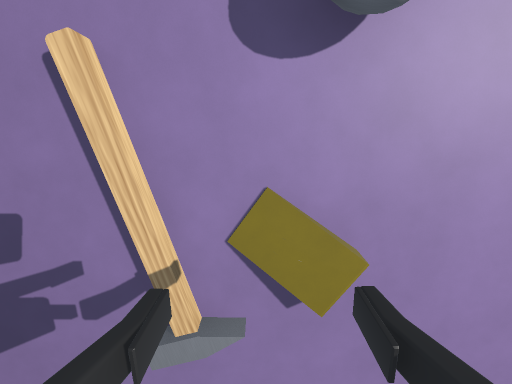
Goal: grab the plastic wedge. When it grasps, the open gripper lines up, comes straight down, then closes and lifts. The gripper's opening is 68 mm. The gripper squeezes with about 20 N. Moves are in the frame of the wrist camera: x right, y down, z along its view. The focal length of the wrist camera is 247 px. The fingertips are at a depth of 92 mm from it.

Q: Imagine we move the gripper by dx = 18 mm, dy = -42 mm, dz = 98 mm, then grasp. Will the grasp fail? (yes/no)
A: yes

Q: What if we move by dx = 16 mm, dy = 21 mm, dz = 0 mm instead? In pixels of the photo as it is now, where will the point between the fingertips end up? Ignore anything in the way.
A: (303, 358)

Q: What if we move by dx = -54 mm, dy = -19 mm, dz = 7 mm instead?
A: (127, 247)

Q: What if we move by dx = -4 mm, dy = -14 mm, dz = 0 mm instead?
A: (249, 264)

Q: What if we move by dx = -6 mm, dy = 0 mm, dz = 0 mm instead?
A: (246, 301)
